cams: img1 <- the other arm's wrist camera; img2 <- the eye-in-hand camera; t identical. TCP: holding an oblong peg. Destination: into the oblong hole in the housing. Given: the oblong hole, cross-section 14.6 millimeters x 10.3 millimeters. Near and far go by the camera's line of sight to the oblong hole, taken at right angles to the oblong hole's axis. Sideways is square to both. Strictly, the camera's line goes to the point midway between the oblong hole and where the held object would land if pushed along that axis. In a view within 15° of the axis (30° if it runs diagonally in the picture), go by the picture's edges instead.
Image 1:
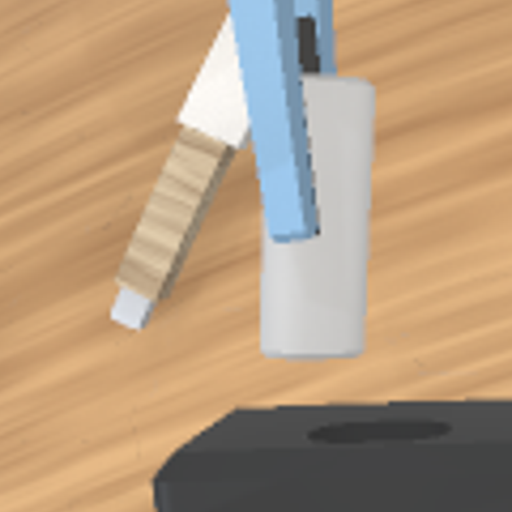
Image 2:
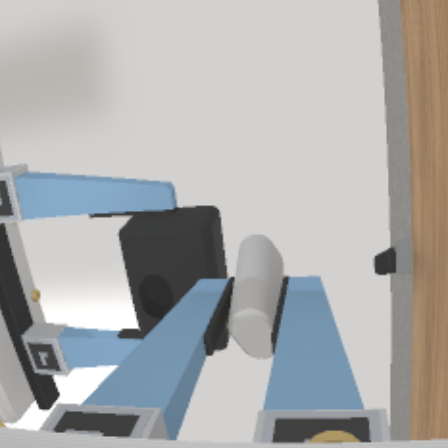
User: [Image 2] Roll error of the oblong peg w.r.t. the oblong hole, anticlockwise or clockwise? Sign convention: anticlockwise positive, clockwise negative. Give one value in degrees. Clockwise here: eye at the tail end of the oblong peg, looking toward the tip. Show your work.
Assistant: Across its tip, its midline runs from x=249, y=261 to x=273, y=248
Matched to the oblong hole, that would run from x=247, y=255 to x=275, y=253
So it's rolled about 28° anticlockwise
Answer: 28

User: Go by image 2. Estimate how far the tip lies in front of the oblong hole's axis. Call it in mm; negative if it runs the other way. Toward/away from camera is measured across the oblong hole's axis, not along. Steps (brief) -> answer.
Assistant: Image 2: tip at x=261, y=254, oblong hole at x=156, y=297
Image 1: tip at x=311, y=356, oblong hole at x=379, y=431
Let g be the gap along the axis, d the offset away from image 2's camera, and s the offset to the right in image 2
s ≈ 22.5 mm
In image 2 it looks -23.0 mm out along the axis: 0.54 g + 0.83 d - 0.12 s = -23.0
In image 1 it looks 10.1 mm out along the axis: 0.98 g - 0.12 d + 0.16 s = 10.1
Solving: g = 3.4 mm, d = -26.6 mm
Answer: 26.6

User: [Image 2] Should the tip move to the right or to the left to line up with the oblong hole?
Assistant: Left

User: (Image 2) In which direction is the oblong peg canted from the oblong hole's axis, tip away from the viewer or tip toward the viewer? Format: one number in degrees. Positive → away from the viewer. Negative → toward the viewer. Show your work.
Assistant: Tip at x=261, y=254
30 mm back along its center line: x=257, y=321
If it were straight, that would be at x=249, y=312
The difference has a component of 6.4 px away from the viewer
At about 4.09 px/mm, that's 6.4 / 4.09 = 1.6 mm
Its tail end leans asin(1.6 / 30) = 3° that way, so its tip points toward the viewer
Answer: -3

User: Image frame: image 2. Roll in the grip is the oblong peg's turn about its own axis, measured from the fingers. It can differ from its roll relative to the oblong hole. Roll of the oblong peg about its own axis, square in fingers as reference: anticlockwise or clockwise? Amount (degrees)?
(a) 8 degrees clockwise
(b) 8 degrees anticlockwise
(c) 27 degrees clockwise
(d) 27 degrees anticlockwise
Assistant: d

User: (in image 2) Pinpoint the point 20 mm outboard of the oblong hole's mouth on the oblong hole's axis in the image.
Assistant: x=136, y=334

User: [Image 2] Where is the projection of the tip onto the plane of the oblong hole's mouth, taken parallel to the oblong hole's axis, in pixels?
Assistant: x=262, y=249

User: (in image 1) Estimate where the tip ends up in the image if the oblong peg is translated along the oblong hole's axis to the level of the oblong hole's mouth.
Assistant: x=313, y=383

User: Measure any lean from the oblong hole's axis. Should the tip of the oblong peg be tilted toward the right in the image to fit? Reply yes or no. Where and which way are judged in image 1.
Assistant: yes

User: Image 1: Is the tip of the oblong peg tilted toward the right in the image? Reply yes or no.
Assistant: no
